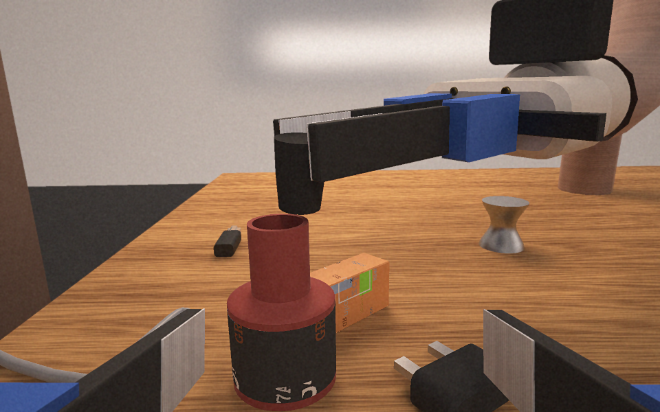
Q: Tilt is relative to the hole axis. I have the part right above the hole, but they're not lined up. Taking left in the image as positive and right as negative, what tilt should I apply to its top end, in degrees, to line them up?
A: 3°
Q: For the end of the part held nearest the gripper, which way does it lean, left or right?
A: right
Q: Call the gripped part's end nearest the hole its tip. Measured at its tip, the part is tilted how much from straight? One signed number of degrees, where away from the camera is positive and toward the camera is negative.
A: +6°
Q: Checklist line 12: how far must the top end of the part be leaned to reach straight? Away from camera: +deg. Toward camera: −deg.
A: 6°
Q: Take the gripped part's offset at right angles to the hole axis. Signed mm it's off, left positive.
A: -9.8 mm
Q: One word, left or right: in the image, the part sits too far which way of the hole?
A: right
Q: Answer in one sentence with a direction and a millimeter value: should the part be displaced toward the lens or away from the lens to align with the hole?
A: It should be displaced 4.4 mm toward the lens.
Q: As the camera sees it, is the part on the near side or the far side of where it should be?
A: the far side
